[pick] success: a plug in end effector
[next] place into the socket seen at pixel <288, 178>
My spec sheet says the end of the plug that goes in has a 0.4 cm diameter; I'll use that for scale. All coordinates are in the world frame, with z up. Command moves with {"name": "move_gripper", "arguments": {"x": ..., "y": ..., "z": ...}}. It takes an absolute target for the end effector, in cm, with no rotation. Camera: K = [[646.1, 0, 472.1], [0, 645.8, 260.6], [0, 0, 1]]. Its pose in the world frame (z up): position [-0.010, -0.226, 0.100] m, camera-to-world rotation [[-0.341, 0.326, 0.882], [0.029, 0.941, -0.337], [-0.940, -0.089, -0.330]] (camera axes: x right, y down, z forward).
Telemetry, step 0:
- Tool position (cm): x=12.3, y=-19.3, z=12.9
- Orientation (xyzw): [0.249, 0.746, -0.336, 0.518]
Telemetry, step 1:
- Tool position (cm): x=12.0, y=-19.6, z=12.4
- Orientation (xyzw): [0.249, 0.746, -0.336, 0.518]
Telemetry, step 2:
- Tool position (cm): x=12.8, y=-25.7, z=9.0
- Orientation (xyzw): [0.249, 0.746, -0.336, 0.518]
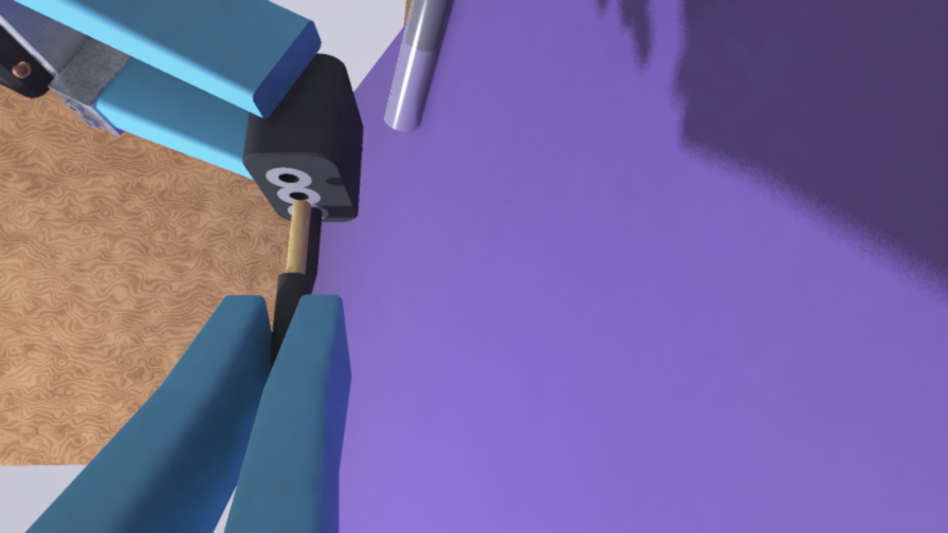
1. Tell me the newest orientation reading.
[0.249, 0.746, -0.336, 0.518]
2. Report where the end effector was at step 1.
x=12.0, y=-19.6, z=12.4
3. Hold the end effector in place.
{"name": "move_gripper", "arguments": {"x": 12.8, "y": -25.7, "z": 9.0}}
